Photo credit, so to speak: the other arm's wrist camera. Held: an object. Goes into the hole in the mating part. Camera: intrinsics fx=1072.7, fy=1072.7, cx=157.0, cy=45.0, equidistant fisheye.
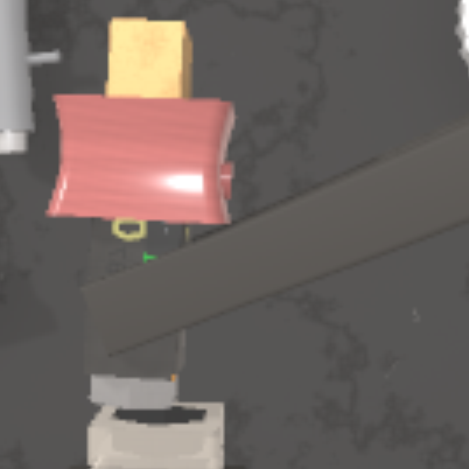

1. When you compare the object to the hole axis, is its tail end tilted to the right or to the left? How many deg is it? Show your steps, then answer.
Tip at (134, 401)
50 mm back along its center line: (150, 108)
If it were straight, that would be at (138, 107)
The difference has a component of 11.9 px to the right
At about 5.92 px/mm, that's 11.9 / 5.92 = 2.0 mm
Its tail end leans asin(2.0 / 50) = 2° that way, so its tip points to the left
So: Right, 2°
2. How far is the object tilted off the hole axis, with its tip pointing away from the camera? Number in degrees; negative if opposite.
-1
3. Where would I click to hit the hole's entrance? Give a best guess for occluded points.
(159, 414)
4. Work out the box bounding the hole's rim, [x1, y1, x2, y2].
[113, 404, 204, 424]
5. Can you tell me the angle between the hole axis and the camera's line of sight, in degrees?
78°
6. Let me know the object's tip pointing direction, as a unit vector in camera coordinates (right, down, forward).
[-0.05, 0.99, -0.16]
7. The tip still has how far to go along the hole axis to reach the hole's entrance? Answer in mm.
2.2 mm
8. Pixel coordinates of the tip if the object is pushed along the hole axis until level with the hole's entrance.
(134, 414)
